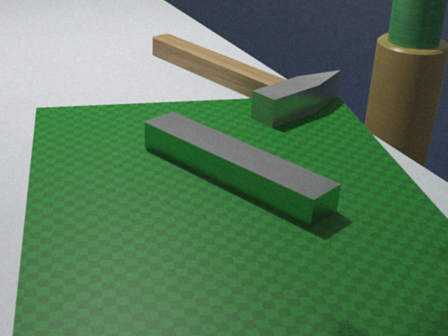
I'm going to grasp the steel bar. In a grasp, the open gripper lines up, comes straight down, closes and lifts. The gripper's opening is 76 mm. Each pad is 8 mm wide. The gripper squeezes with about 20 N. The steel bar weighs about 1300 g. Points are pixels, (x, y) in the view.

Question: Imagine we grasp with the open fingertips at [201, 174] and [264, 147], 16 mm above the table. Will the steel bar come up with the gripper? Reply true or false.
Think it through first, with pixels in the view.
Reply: Way in: clear.
The fingers overlap it by 10 mm from their tips.
Width at the pads: 35 mm
Once gripped, the pads press on it head-on.
Weight: about 1300 g
Center of mass: [234, 163], 1 mm horizontally from the middle of where it's gripped
The pads can hold that.
Answer: true
